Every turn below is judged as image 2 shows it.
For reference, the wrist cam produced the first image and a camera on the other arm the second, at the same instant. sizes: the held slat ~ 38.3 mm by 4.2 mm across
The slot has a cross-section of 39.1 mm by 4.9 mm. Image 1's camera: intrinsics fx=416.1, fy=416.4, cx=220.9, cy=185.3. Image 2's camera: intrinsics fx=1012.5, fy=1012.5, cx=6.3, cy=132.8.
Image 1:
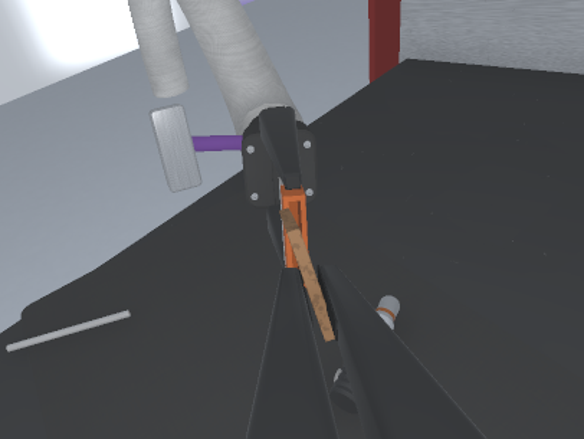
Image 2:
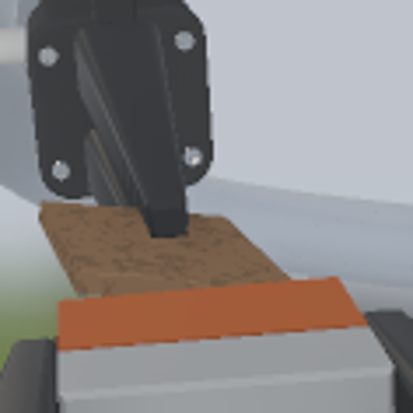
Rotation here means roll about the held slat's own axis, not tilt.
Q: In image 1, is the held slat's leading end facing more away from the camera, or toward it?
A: away
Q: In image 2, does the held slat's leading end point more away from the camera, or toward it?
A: toward
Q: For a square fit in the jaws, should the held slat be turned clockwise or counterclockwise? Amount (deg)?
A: counterclockwise, 15 degrees
